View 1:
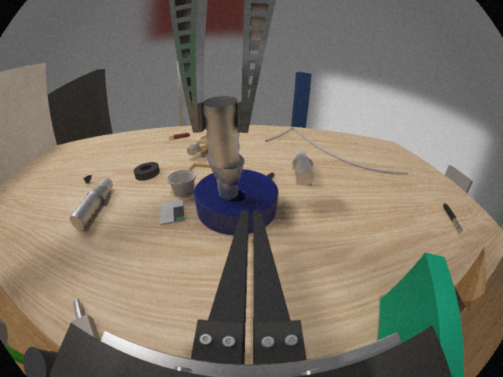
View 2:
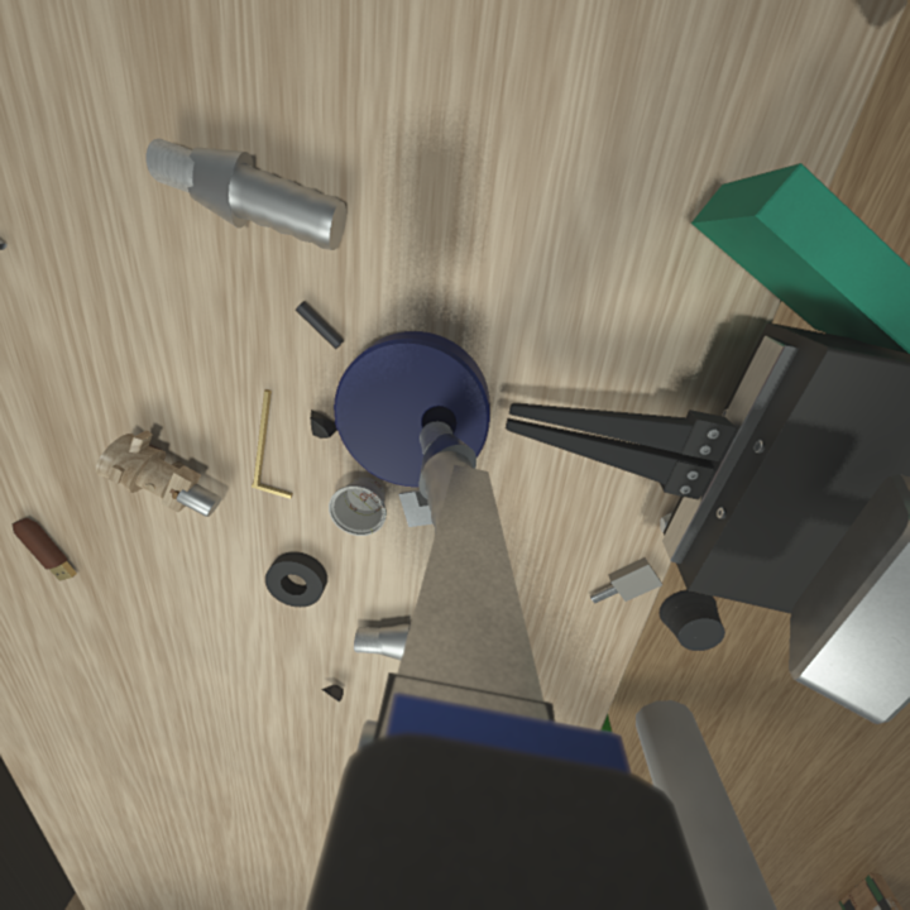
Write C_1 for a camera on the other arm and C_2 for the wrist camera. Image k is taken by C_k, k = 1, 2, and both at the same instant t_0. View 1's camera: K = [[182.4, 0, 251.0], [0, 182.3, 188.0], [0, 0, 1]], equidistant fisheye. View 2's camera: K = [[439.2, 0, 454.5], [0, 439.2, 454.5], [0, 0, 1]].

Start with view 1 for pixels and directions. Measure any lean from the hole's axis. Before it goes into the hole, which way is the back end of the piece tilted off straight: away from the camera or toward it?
The back end is tilted 14.4° toward the camera.

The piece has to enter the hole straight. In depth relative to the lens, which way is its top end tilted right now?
Toward the lens

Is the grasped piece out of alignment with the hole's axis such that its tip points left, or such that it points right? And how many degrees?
Right, 2.5°

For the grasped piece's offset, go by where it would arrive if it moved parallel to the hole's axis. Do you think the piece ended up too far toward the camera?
No

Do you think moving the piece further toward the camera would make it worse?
No
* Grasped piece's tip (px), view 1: [228, 192]
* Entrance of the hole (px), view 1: [236, 195]
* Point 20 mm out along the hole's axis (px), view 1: [236, 174]
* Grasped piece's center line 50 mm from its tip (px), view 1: [223, 143]
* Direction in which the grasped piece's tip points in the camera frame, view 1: [-0.02, 0.68, 0.73]
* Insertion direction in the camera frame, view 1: [-0.03, 0.85, 0.53]
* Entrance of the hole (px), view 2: [439, 422]
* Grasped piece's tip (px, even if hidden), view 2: [436, 436]
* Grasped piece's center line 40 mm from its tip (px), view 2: [448, 477]
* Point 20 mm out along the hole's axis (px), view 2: [434, 438]
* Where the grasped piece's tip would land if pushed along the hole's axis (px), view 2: [436, 434]
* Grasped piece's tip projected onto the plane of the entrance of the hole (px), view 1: [228, 194]

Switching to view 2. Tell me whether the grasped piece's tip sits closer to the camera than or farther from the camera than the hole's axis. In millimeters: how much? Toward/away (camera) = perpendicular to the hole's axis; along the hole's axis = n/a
Farther, 6.6 mm

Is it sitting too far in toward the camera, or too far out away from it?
Too far out away from it
